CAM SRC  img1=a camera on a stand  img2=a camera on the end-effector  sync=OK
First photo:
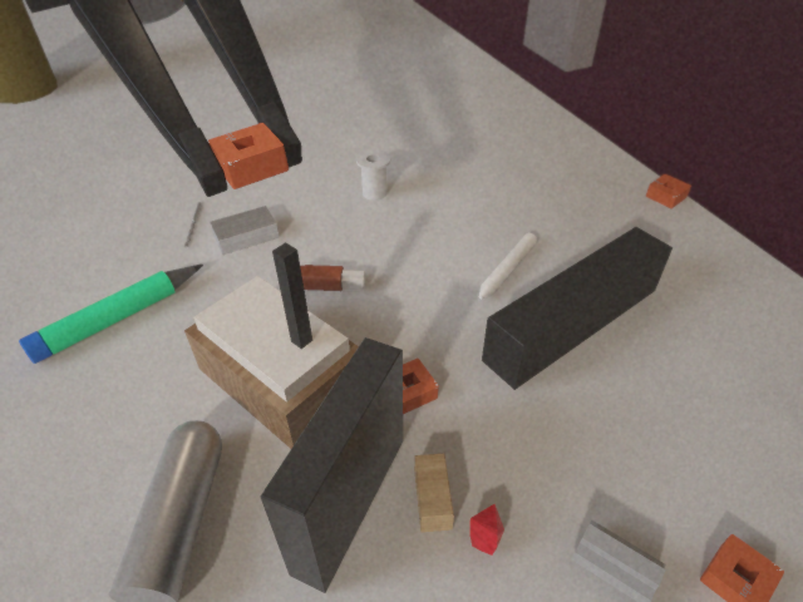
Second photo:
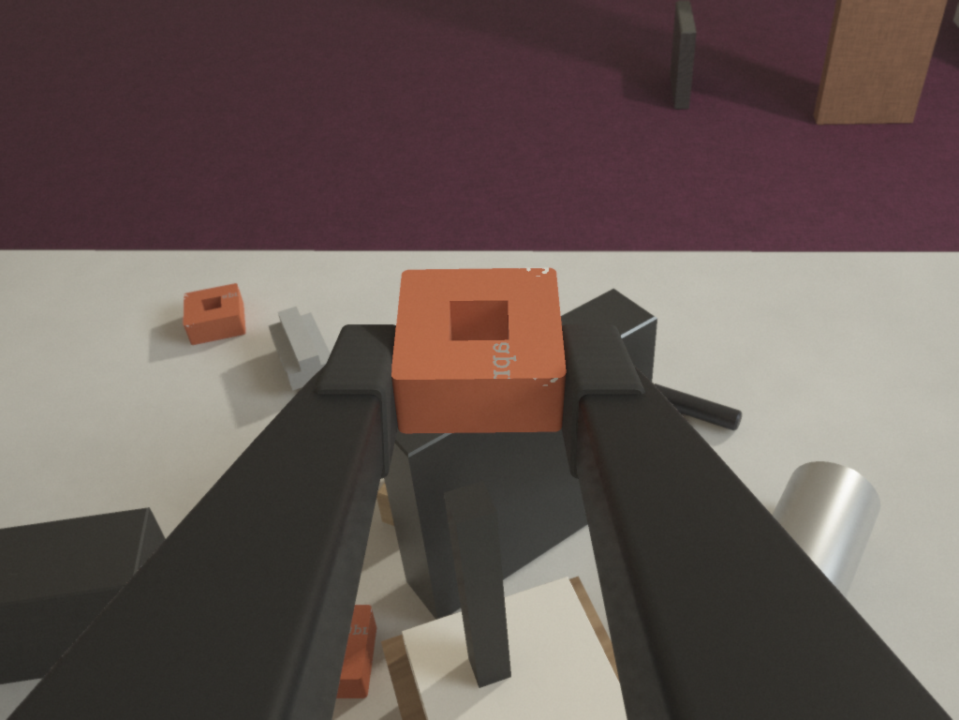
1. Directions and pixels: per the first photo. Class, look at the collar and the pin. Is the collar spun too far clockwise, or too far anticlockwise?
clockwise

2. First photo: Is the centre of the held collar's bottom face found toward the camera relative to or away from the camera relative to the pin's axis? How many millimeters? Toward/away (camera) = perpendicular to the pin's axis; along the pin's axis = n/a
Away, 6.3 mm

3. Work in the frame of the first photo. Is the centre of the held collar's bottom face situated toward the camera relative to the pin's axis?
No

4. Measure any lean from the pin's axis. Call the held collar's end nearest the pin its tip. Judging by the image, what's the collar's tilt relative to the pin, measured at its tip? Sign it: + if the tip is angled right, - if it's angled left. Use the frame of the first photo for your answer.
3°

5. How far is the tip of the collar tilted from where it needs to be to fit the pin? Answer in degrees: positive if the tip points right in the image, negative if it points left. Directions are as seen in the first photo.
+3°

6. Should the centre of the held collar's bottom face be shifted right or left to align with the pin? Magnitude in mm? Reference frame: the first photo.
Right, 6.5 mm

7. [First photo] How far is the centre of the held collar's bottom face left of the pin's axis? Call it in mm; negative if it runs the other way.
6.5

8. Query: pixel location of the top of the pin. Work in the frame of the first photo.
(284, 250)

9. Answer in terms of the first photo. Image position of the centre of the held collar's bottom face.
(252, 167)

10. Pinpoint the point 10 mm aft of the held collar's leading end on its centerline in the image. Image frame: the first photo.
(246, 145)

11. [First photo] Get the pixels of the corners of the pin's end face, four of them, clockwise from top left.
(271, 250), (285, 242), (297, 249), (283, 258)

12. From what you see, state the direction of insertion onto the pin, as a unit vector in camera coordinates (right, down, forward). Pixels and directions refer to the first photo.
[0.01, 0.71, 0.70]

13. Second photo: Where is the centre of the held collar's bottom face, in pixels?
(480, 375)

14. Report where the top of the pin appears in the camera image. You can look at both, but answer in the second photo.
(470, 502)

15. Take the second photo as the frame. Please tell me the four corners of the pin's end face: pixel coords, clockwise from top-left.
(443, 492), (483, 480), (497, 511), (456, 524)

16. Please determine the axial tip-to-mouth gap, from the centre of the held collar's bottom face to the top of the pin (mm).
40.0 mm

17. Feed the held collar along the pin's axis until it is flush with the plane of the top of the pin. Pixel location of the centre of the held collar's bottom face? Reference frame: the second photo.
(495, 534)

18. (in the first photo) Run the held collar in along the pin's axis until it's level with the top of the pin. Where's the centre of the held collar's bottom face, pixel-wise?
(268, 244)
